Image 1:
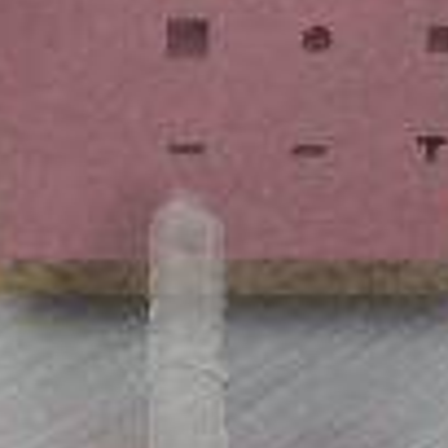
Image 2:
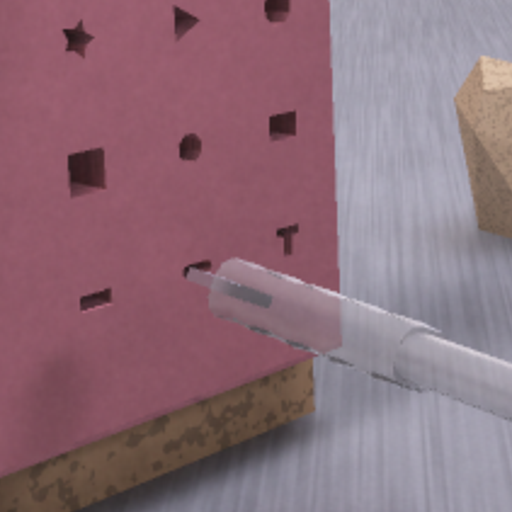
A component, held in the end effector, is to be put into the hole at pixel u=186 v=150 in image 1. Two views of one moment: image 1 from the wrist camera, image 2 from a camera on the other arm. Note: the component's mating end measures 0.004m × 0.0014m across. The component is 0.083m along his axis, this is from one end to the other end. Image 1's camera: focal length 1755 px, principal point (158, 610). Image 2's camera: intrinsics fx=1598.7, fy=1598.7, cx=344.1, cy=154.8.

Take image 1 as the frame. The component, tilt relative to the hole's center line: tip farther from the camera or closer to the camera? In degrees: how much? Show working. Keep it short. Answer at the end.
Tip at (186, 195)
30 mm back along its center line: (187, 373)
If it were straight, that would be at (189, 359)
The difference has a component of 13.6 px farther from the camera
At about 7.29 px/mm, that's 13.6 / 7.29 = 1.9 mm
Its rear end leans asin(1.9 / 30) = 4° that way, so its tip points closer to the camera
Final answer: 4 degrees closer

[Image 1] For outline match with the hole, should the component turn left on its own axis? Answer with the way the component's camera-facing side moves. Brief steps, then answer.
Across its tip, its midline runs from (171, 188) to (201, 201)
Matched to the hole, that would run from (169, 195) to (203, 195)
So it's rolled about 26° right
Final answer: yes

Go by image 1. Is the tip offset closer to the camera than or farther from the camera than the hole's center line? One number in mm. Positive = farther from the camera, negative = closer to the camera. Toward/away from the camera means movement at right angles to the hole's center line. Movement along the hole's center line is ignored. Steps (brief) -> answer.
Image 1: tip at (186, 195), hole at (186, 150)
Image 2: tip at (200, 276), hole at (96, 300)
Let g be the gap along the axis, d the offset away from image 1's camera, and s the offset to the right in image 1
s ≈ -0.1 mm
In image 1 it looks 5.0 mm out along the axis: 0.55 g + 0.84 d = 5.0
In image 2 it looks -5.8 mm across the axis (down is positive): 0.87 d - 0.5 s = -5.8
Solving: g = 19.4 mm, d = -6.7 mm
Final answer: -6.7
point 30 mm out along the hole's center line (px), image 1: (189, 296)
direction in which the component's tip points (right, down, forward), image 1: [0.00, -0.78, 0.62]
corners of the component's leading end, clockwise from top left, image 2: (189, 266), (214, 274), (210, 286), (185, 279)
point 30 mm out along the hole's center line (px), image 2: (271, 355)
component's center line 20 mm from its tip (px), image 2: (331, 325)
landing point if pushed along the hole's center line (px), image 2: (90, 246)
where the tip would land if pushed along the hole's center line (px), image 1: (184, 104)

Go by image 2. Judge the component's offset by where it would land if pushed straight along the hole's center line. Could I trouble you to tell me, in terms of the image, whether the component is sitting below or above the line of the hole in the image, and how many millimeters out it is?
Above, 5.8 mm

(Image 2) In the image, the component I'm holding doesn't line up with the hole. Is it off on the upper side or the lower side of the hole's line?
upper
